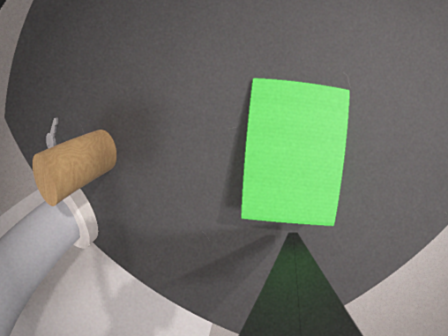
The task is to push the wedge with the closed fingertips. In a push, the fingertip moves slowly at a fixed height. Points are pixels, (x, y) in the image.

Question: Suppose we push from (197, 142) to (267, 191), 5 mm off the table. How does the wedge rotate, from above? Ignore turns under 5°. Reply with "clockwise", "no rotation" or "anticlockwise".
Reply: anticlockwise
